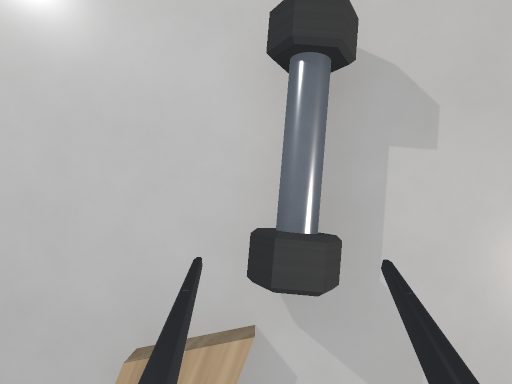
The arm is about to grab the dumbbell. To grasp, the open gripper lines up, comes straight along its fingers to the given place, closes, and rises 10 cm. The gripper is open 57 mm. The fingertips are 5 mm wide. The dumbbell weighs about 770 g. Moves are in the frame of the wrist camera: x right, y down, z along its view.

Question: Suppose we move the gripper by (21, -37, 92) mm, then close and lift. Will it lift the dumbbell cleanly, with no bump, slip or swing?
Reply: Yes.
